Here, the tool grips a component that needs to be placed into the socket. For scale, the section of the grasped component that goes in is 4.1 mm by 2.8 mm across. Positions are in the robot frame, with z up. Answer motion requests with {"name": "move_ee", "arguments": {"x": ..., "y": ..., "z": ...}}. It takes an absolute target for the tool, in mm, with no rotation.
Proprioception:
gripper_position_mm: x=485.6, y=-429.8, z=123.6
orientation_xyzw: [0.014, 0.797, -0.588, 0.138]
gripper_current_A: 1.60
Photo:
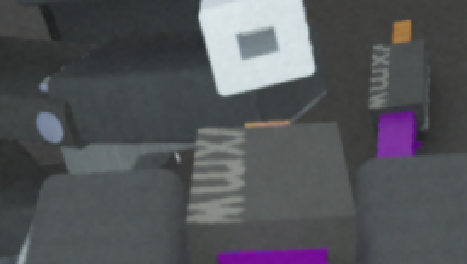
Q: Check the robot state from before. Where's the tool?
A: x=485.6, y=-429.8, z=123.6
